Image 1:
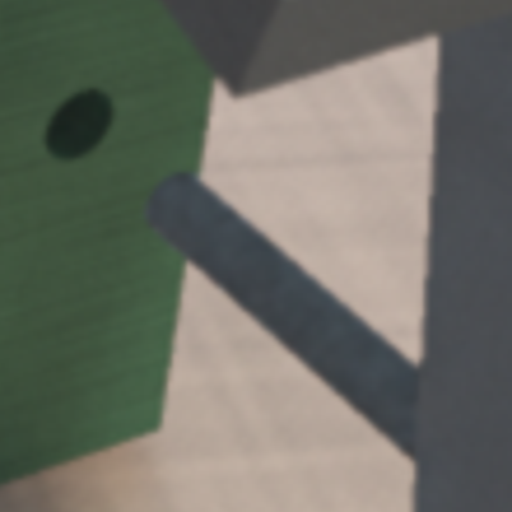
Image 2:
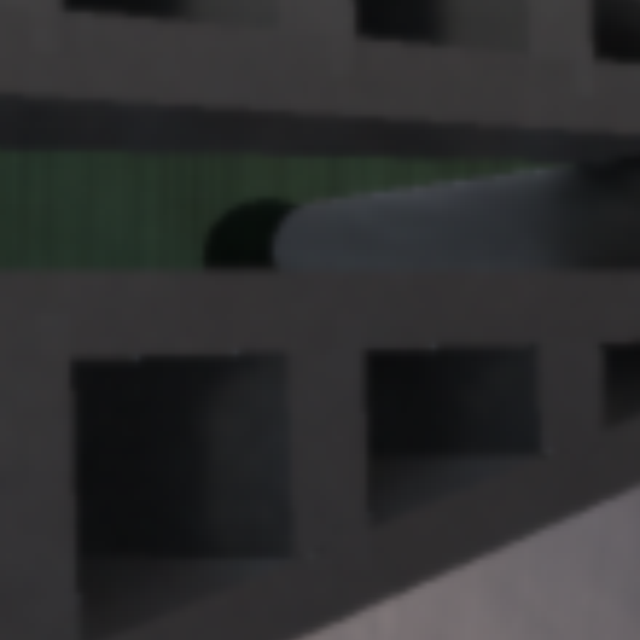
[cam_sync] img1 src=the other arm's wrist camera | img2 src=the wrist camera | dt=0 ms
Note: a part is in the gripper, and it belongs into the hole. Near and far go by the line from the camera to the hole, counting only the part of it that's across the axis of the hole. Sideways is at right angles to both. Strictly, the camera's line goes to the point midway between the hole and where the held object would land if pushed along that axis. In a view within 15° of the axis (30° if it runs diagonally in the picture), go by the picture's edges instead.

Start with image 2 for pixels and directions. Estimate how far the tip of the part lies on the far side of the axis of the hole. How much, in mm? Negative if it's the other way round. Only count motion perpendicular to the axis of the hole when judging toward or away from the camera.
-1

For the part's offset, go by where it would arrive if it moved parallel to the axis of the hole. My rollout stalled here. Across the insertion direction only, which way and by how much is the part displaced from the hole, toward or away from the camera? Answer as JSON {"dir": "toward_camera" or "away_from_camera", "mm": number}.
{"dir": "toward_camera", "mm": 1}

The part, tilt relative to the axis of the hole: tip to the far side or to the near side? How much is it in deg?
Far side, 1 degree

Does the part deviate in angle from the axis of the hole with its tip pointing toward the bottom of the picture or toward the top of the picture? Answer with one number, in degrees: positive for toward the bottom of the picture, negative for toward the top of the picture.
0

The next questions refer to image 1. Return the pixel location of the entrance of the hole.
(79, 125)

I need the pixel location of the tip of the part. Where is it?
(173, 201)

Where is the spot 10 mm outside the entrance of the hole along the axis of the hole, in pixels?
(167, 205)

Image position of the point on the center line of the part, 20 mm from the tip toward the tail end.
(374, 377)

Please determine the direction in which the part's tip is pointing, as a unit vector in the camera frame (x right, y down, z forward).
[-0.48, -0.42, 0.77]

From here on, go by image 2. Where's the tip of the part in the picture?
(330, 250)

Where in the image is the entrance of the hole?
(270, 258)

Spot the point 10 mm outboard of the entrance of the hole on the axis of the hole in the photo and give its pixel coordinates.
(342, 251)

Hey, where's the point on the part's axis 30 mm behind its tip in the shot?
(588, 223)

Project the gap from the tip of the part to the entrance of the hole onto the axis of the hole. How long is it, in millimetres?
11 mm

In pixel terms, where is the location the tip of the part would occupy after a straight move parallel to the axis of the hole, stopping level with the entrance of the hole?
(254, 258)

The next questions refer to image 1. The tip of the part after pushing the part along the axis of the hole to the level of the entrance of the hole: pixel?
(80, 117)

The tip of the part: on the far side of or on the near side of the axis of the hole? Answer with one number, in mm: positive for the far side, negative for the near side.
0
